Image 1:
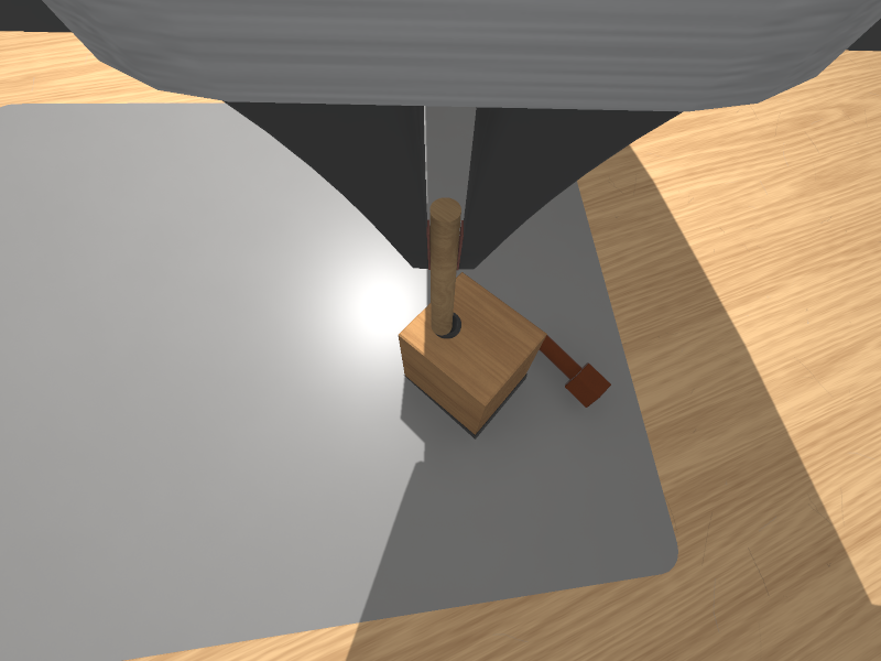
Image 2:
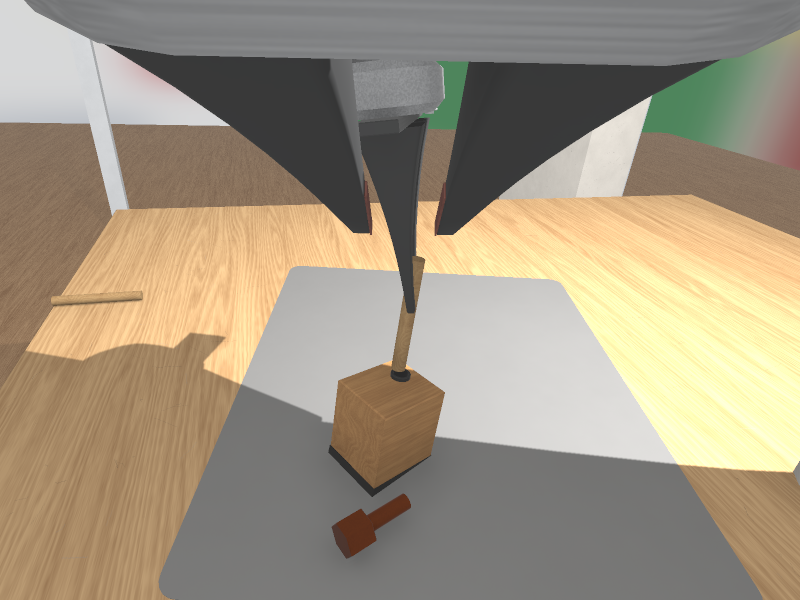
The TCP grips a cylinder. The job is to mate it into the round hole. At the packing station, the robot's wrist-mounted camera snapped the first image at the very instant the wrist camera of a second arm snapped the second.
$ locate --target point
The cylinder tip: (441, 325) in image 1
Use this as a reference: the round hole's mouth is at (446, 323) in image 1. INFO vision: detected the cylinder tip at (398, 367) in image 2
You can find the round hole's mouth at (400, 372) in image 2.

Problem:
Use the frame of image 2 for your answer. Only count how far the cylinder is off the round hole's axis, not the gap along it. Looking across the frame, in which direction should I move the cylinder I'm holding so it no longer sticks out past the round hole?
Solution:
To the right.

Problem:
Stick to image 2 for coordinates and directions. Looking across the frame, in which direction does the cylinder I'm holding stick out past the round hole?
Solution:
To the left.

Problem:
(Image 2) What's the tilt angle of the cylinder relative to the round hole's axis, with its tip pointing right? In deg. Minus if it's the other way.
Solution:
0

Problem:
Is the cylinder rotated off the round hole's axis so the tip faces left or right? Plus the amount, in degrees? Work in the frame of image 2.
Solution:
0°

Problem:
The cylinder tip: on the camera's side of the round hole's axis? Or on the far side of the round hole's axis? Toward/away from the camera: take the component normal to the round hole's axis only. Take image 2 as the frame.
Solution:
far side
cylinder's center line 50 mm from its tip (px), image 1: (443, 267)
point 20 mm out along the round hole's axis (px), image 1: (448, 303)
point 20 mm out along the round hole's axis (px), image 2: (405, 348)
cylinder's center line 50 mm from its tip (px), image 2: (409, 305)
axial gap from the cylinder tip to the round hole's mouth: 2.0 mm
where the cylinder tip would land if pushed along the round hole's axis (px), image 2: (397, 370)
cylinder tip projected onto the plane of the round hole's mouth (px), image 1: (441, 327)

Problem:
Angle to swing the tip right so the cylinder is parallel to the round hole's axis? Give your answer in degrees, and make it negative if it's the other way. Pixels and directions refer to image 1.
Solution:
0

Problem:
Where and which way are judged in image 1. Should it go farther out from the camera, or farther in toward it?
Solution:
Farther out from the camera, 2.6 mm.

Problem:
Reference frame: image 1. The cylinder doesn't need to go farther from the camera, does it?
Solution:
Yes, it does.

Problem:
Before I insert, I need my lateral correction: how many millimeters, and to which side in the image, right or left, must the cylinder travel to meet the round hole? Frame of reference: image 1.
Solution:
2.6 mm, right

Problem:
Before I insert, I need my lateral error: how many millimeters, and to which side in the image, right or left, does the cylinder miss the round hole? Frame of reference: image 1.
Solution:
2.6 mm, left
